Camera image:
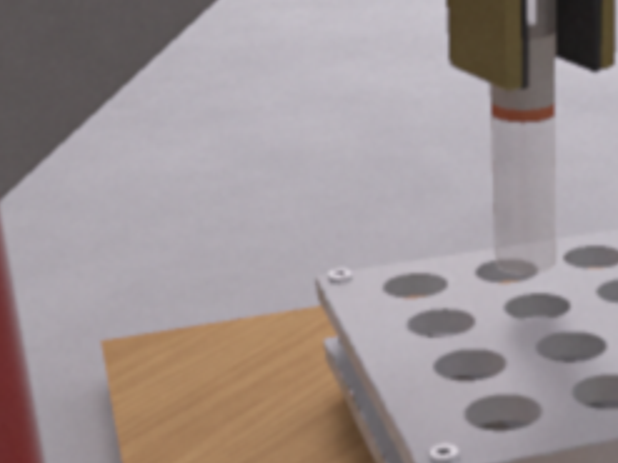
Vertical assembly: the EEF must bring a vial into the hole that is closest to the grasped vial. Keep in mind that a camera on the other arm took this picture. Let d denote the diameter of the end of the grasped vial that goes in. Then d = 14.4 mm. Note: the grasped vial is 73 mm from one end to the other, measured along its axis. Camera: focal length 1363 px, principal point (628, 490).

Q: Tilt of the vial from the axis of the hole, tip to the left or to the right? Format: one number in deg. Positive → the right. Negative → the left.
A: -2
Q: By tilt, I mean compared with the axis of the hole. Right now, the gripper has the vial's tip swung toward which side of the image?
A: Left
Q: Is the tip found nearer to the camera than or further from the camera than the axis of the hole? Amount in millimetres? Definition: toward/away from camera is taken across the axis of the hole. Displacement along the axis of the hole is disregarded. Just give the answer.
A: Nearer, 2.8 mm
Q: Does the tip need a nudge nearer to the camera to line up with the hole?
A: No
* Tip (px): (525, 264)
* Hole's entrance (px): (537, 306)
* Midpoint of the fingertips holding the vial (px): (532, 68)
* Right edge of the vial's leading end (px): (553, 264)
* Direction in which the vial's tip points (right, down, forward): [-0.02, 0.85, 0.52]
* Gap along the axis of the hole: 12.1 mm
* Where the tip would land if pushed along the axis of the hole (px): (527, 311)
